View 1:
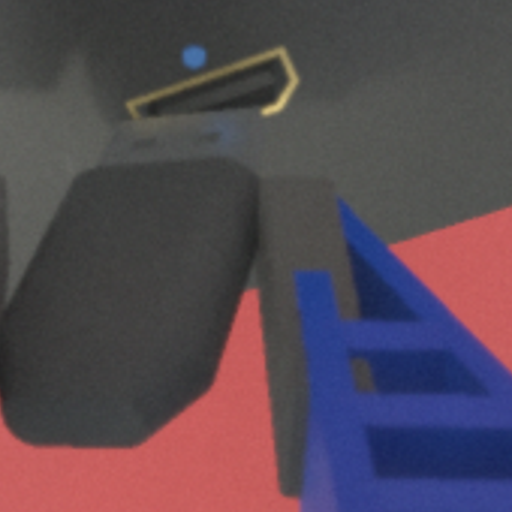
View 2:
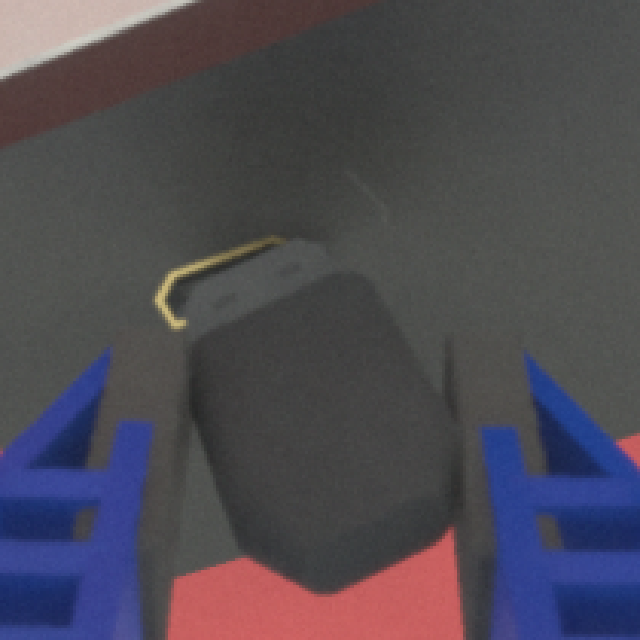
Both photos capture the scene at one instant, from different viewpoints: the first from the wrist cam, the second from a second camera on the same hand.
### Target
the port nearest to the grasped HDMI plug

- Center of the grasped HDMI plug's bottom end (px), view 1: (196, 132)
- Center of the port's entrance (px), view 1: (216, 101)
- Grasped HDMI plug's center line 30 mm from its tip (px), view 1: (91, 378)
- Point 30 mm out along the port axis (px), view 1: (227, 323)
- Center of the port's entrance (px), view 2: (234, 278)
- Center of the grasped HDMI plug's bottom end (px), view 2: (253, 278)
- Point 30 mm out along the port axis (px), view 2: (221, 536)
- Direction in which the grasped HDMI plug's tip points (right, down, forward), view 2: [-0.26, -0.39, 0.88]
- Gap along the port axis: 2 mm
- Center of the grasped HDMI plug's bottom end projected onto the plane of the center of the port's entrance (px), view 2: (253, 262)
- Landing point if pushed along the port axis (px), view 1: (195, 118)
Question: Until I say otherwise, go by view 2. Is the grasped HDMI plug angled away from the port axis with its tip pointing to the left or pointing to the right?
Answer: Left
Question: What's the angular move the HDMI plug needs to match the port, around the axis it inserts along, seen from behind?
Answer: 5 degrees counterclockwise
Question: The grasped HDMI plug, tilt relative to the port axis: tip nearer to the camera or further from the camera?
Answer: Further
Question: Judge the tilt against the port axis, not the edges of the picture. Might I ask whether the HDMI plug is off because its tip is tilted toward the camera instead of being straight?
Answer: No
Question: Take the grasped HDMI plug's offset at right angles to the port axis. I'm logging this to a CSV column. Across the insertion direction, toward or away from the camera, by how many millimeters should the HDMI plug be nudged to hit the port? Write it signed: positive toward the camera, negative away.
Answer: -2
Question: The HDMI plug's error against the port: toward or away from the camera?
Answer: Toward
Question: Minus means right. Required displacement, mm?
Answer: 2 mm
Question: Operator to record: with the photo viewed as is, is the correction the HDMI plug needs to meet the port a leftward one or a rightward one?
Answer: Leftward
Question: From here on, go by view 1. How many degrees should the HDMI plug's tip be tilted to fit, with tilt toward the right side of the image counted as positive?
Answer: -16°
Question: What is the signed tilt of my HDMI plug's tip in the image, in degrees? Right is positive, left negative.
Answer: 16°
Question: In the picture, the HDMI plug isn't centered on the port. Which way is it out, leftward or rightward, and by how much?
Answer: Leftward, 2 mm
